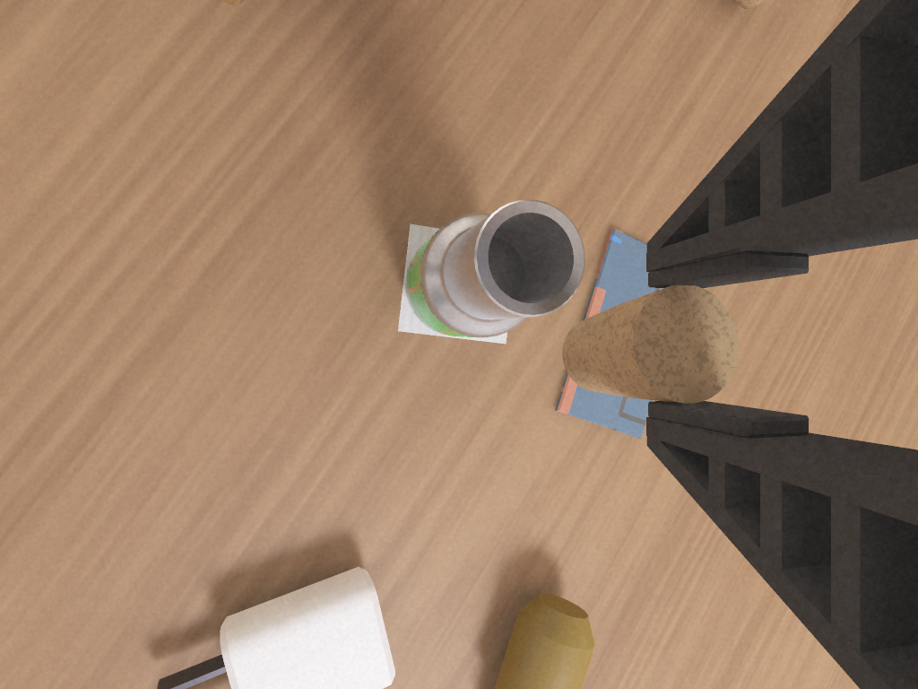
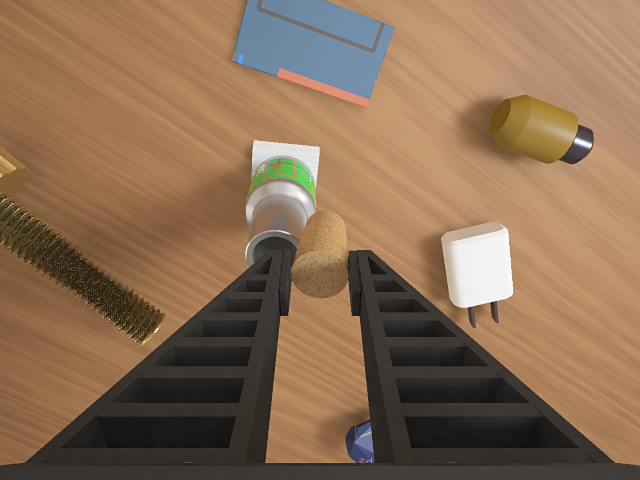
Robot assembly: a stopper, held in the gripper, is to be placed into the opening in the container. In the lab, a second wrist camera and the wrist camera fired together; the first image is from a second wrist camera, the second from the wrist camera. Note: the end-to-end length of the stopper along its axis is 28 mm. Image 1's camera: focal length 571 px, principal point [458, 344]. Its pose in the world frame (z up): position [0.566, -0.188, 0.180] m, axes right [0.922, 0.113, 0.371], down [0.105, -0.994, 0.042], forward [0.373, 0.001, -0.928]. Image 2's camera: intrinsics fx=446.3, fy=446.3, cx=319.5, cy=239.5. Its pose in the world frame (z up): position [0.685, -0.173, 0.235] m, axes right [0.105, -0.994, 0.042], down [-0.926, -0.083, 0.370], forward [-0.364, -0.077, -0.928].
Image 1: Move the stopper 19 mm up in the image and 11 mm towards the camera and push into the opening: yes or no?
No. Tilt the stopper's tail end 6° down in the image, pivoting on its tip. Then make that move, and guide it straight in.
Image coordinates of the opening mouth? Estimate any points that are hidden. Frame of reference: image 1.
[531, 258]
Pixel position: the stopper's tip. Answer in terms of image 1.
[596, 354]
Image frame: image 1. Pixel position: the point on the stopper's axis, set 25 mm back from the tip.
[672, 345]
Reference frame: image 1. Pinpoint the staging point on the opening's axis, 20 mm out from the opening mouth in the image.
[576, 242]
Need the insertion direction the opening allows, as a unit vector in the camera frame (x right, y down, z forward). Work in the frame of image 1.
[-0.22, -0.02, 0.97]
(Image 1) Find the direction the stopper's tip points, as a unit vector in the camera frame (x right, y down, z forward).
[-0.22, 0.07, 0.97]
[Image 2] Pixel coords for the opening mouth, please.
[275, 256]
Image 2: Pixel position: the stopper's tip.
[325, 228]
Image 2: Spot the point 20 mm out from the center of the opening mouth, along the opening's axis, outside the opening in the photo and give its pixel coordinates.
[271, 289]
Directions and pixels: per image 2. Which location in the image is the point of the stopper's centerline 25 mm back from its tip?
[320, 268]
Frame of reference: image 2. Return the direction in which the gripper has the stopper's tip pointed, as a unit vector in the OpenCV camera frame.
[0.07, -0.51, 0.86]
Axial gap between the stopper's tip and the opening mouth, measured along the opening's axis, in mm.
2 mm
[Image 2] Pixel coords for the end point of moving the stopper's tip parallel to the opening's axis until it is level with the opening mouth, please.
[325, 226]
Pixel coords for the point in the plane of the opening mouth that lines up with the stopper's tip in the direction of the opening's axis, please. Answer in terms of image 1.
[592, 354]
